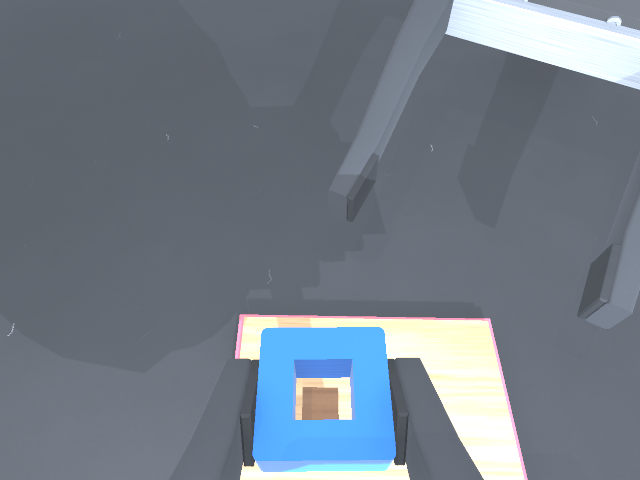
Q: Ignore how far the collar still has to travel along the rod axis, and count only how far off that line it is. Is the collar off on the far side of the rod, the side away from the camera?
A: No
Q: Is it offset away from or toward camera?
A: Toward
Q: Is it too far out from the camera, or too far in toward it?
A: Too far in toward the camera, 1.1 mm.
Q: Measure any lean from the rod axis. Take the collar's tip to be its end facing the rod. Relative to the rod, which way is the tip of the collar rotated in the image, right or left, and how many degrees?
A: Right, 2 degrees
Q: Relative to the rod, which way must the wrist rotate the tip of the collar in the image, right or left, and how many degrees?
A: Left, 2 degrees
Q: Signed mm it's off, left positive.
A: -0.7 mm
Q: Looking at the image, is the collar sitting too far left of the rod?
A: No
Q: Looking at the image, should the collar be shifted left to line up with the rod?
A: Yes
